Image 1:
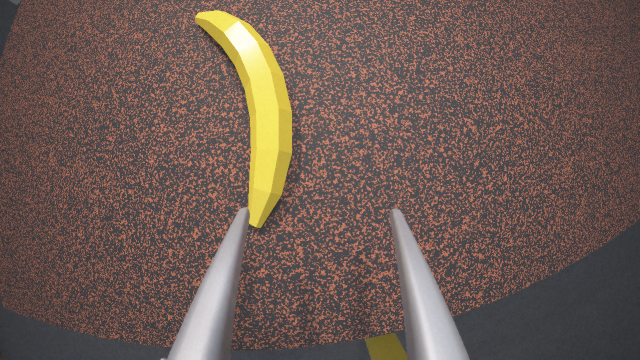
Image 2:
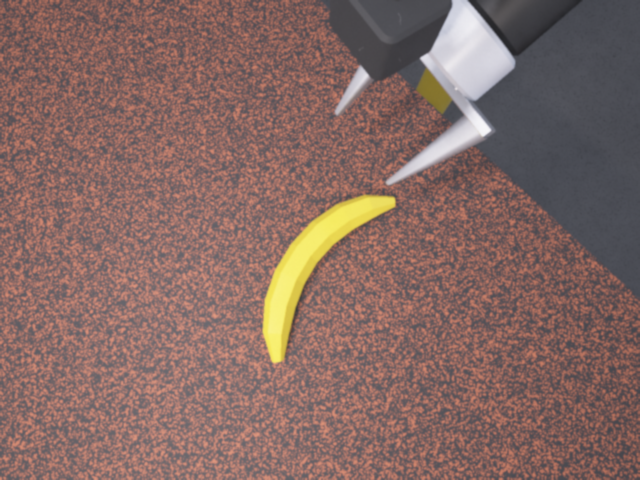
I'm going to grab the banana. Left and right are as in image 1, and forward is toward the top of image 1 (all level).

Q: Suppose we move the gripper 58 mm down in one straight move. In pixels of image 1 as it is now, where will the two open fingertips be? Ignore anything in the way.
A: (272, 205) and (367, 206)

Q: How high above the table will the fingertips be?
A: -5 mm

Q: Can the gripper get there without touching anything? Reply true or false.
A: false

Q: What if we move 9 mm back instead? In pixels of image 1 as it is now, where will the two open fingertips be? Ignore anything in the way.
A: (249, 231) and (390, 232)

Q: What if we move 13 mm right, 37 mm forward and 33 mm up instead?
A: (264, 106) and (446, 111)
